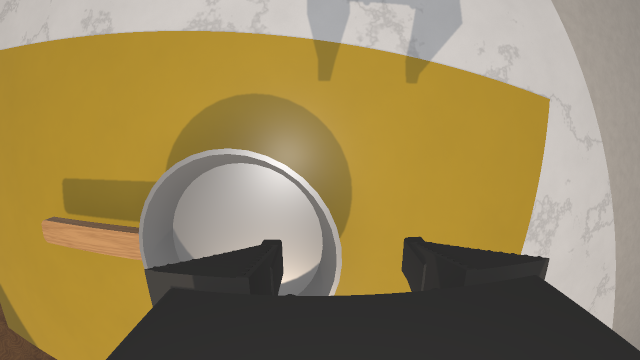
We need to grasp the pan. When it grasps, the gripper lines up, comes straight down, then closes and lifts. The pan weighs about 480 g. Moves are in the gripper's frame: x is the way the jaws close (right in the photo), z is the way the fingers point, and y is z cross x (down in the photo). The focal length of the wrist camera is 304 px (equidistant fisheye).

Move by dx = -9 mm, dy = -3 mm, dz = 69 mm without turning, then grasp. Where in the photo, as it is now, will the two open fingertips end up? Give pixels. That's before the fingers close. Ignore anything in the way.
[280, 212] and [362, 211]

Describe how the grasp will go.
It swings in the fingers, since they grip too far from its center of mass.
